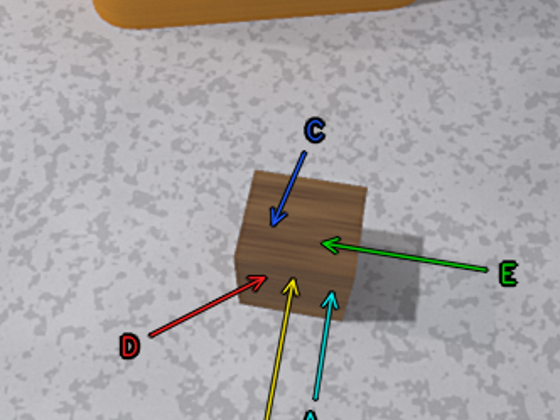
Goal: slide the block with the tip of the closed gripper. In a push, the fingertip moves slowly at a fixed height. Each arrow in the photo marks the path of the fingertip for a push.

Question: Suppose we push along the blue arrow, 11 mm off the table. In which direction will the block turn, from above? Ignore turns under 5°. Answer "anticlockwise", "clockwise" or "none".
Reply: anticlockwise

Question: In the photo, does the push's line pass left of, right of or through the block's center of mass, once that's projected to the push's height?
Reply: Left of it

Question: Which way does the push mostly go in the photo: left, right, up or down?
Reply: down

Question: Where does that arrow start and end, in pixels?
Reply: From [304, 152] to [273, 224]
